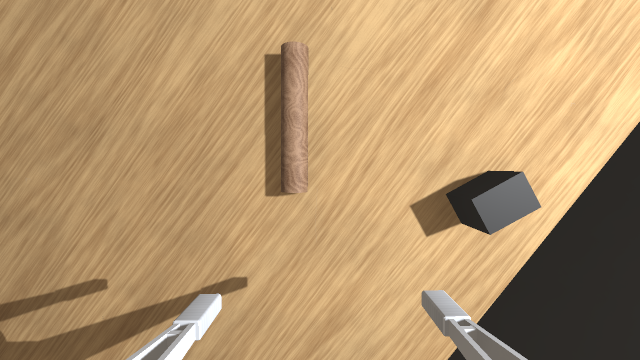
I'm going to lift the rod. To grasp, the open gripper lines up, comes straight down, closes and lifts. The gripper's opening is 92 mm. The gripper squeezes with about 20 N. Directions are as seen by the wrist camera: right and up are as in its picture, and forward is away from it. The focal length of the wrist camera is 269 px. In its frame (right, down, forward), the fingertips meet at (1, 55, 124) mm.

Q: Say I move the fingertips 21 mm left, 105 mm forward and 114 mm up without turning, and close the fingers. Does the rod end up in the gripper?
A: Yes

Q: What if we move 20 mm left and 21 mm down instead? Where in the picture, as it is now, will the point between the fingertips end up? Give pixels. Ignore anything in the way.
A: (277, 344)
